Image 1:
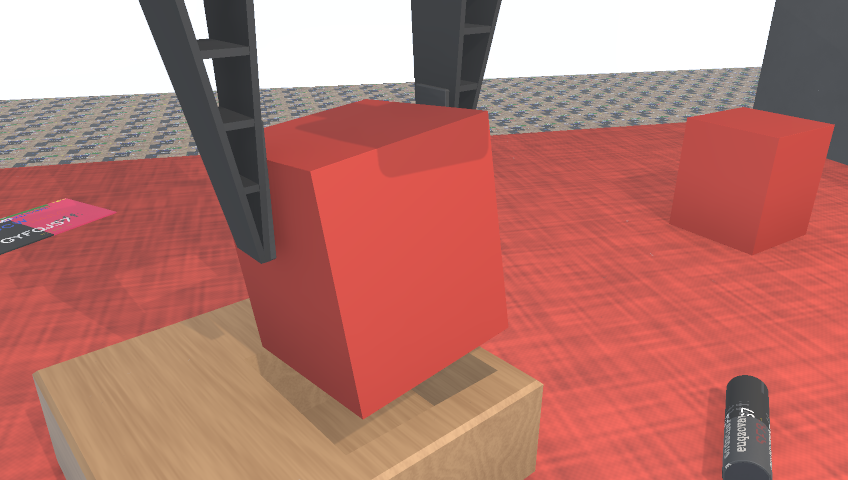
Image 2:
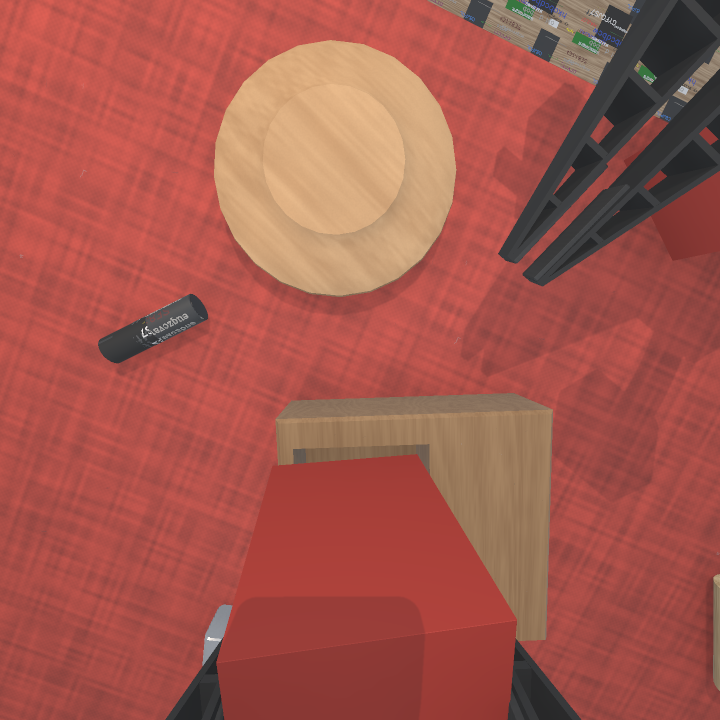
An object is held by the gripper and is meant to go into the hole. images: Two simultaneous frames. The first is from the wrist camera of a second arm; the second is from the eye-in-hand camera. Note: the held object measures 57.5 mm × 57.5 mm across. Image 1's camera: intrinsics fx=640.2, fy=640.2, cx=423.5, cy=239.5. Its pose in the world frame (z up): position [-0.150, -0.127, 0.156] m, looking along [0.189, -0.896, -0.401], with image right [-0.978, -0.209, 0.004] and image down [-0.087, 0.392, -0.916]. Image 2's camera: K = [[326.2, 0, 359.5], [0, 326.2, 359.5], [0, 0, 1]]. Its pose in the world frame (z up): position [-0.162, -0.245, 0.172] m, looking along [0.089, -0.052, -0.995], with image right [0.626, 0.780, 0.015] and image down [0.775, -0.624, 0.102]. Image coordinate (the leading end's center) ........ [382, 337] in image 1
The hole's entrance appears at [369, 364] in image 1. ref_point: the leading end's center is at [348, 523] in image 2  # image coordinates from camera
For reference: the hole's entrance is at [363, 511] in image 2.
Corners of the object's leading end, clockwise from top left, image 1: [262, 346], [396, 280], [508, 327], [363, 419]
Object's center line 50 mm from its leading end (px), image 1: [355, 192]
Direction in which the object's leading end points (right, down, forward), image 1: [0.13, 0.91, 0.39]
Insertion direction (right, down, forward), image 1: [0.00, 0.92, 0.40]
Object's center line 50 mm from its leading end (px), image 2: [364, 652]
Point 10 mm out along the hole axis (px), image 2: [364, 525]
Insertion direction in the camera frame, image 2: [-0.02, -0.10, 0.99]
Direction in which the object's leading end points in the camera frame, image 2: [-0.12, -0.19, 0.97]
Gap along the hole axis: 7.3 mm
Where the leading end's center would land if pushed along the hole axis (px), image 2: [349, 513]
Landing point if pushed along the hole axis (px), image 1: [383, 356]

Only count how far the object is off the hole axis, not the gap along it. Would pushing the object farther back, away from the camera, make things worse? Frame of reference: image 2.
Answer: Yes

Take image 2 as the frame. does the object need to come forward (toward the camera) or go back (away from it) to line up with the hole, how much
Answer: forward, 0.9 mm

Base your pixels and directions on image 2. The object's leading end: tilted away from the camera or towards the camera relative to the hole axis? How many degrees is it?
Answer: Towards, 5°

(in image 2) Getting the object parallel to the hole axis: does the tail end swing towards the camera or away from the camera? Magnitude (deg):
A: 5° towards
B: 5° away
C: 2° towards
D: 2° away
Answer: A

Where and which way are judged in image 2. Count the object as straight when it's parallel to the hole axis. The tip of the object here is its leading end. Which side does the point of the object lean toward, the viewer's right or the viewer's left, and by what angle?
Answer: The viewer's left, 6°

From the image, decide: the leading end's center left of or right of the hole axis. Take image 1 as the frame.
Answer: Right

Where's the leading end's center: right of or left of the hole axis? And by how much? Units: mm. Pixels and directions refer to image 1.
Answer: Right, 4.6 mm
